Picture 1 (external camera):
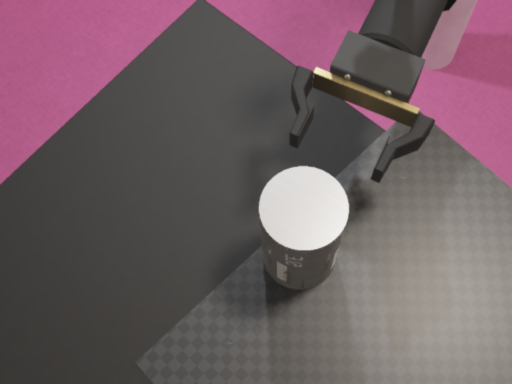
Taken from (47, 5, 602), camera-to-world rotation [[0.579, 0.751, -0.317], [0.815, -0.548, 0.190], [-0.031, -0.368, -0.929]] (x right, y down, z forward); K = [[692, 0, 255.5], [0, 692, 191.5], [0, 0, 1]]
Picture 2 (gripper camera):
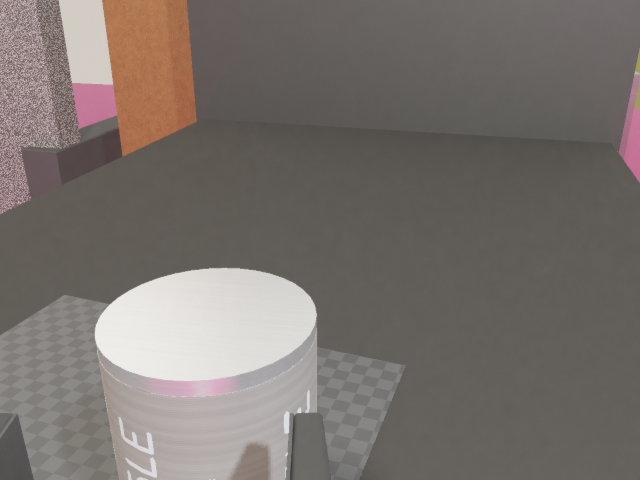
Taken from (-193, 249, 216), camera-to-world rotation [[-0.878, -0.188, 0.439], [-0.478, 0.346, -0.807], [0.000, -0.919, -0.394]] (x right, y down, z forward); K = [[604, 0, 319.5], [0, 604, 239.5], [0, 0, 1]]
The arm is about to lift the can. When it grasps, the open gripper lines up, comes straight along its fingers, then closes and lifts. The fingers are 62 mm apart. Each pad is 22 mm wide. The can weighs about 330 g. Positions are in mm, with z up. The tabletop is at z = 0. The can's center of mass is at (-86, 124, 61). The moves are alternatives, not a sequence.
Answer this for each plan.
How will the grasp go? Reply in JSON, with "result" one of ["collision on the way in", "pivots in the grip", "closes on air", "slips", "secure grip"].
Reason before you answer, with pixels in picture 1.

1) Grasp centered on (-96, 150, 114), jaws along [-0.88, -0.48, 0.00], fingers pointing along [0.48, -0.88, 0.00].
Open fingertips: (286, 166) and (360, 198)
Their height above the table: 114 mm
Way in: clear.
The fingers overlap it by 5 mm from their tips.
They meet a corner or a slope.
That's too steep for friction to hold.
Answer: {"result": "slips"}

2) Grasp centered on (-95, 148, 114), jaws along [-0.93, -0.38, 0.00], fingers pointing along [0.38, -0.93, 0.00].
Open fingertips: (287, 165) and (357, 204)
Their height above the table: 114 mm
Way in: clear.
The fingers overlap it by 7 mm from their tips.
They meet a corner or a slope.
That's too steep for friction to hold.
Answer: {"result": "slips"}
